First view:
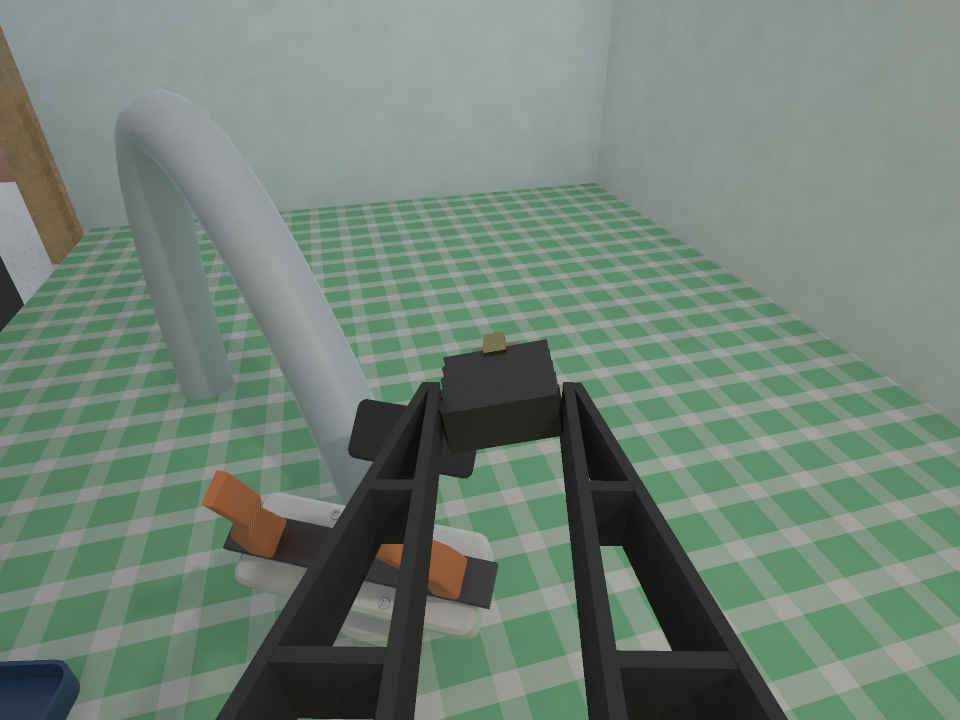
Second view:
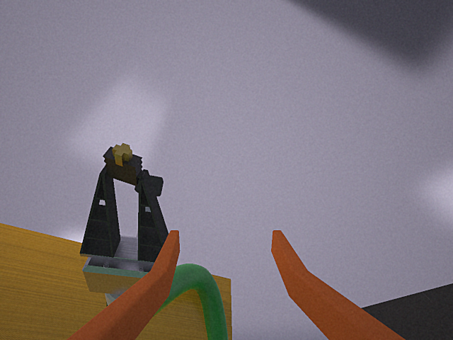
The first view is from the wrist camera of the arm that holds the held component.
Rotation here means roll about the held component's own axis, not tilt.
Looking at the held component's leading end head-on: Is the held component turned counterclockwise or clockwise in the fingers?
Clockwise
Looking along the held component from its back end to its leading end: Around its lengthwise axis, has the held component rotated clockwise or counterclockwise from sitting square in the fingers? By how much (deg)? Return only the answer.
10 degrees counterclockwise
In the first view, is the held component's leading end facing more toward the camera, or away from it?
Away
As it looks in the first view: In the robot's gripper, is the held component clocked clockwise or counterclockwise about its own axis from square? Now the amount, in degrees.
10 degrees counterclockwise
